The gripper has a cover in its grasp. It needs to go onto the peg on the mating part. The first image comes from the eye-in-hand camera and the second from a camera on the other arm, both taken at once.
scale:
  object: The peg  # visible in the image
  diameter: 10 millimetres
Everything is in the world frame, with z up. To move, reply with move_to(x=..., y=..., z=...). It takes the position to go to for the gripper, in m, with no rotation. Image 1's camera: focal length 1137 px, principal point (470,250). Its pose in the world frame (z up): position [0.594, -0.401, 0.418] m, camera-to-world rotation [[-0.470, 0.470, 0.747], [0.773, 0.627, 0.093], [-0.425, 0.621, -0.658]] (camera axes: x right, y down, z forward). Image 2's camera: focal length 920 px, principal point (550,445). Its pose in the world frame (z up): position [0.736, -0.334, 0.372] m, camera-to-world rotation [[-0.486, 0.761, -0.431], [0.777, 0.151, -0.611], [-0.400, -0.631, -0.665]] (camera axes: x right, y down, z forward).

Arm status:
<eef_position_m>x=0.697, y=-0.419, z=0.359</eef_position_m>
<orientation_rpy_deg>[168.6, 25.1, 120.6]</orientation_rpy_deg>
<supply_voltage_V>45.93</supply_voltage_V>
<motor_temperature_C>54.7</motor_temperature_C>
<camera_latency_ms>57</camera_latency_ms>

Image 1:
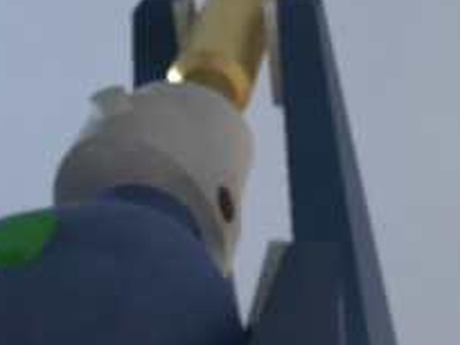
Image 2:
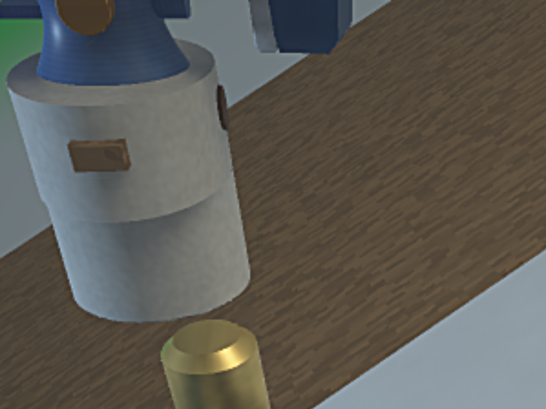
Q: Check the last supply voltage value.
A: 45.93 V
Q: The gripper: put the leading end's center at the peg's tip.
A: move_to(x=0.697, y=-0.421, z=0.351)
